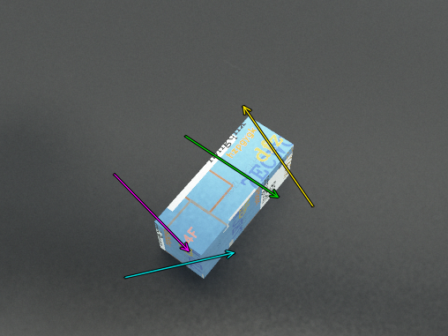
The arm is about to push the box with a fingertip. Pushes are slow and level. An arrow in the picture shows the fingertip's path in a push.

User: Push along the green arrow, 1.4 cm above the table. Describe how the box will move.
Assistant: It slides, and turns clockwise by about 65° (seen from above).
